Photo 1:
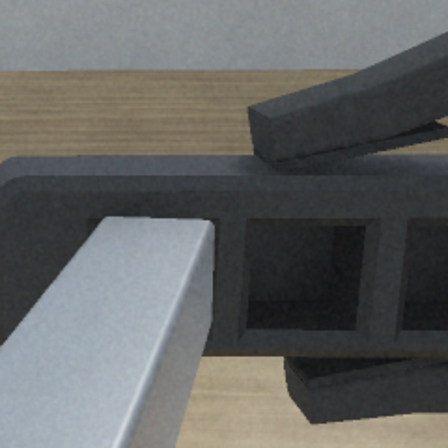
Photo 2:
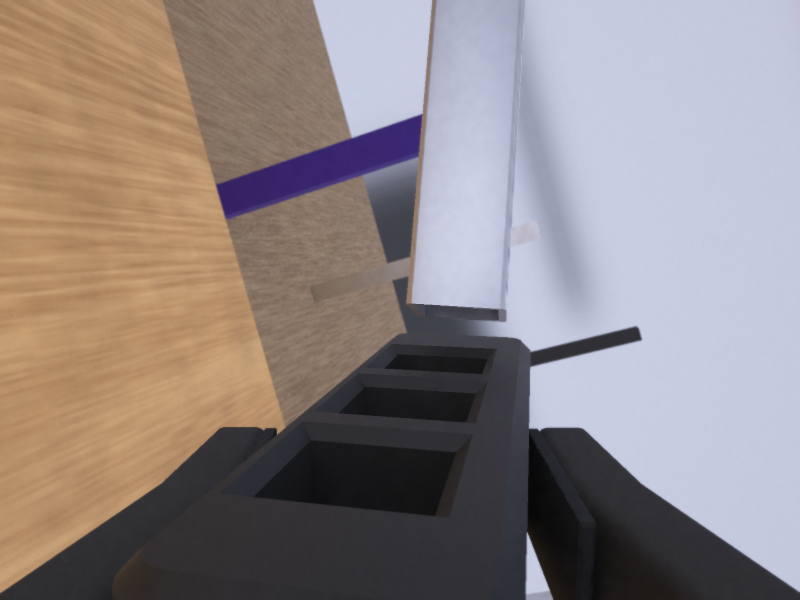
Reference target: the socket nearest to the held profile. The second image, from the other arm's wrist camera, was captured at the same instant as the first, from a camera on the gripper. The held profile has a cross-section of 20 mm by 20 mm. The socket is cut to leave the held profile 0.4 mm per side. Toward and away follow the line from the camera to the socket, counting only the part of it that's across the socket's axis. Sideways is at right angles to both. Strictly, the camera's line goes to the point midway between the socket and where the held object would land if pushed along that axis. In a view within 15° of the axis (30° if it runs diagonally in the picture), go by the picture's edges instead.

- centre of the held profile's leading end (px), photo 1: (156, 272)
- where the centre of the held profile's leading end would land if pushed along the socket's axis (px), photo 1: (148, 257)
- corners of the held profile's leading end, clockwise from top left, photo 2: (405, 303), (506, 309), (506, 322), (418, 316)
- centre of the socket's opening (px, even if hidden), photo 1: (150, 281)

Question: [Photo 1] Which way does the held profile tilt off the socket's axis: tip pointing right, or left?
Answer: right
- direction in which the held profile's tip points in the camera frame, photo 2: [-0.09, 0.99, -0.15]
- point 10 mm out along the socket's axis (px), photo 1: (159, 297)
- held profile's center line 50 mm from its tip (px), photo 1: (110, 362)

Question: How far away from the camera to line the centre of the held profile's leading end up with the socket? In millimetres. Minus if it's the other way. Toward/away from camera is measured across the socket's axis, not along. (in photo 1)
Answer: 4.5
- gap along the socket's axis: 9.7 mm
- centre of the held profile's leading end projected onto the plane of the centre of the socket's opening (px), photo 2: (458, 358)
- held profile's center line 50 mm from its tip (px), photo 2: (474, 93)

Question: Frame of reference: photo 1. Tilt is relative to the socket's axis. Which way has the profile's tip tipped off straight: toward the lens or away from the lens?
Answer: Away from the lens, by 9°.

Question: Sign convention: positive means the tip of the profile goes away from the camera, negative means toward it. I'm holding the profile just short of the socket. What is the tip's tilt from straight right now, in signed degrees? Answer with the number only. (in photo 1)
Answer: 9
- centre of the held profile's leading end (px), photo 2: (458, 313)
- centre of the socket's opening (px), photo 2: (435, 357)

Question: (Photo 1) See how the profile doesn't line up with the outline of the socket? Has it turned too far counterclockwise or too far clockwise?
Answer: counterclockwise

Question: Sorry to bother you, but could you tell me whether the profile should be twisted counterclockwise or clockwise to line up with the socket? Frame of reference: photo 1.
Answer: Clockwise
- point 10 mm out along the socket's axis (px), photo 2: (436, 311)

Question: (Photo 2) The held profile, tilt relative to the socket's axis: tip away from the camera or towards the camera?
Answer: towards

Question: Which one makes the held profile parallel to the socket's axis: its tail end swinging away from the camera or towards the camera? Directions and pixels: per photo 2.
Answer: towards
